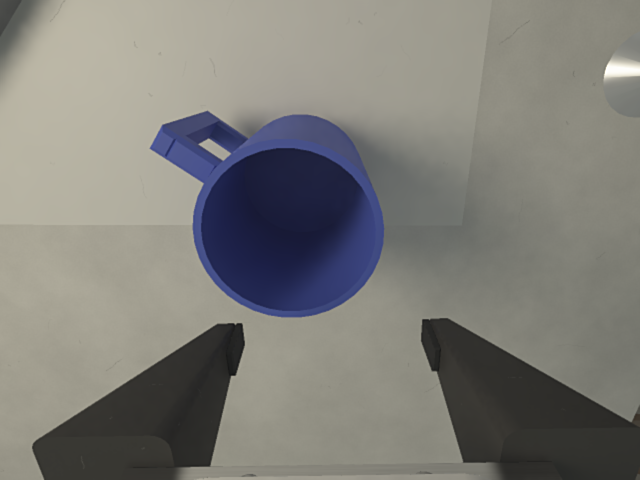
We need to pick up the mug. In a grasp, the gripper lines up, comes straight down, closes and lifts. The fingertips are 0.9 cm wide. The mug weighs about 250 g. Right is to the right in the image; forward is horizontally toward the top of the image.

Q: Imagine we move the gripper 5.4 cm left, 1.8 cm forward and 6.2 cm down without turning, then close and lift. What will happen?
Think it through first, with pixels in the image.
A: Open fingertips: (153, 225) and (284, 221)
Their height above the table: 8.0 cm
Way in: clear.
The fingers overlap it by 2.5 cm from their tips.
Width at the pads: 0.4 cm
Once gripped, the pads press on it about 5° from head-on.
Weight: about 250 g
Center of mass: (287, 190), 3.4 cm horizontally from the middle of where it's gripped
The pads can hold that.
Answer: It's held firmly, and lifts cleanly.
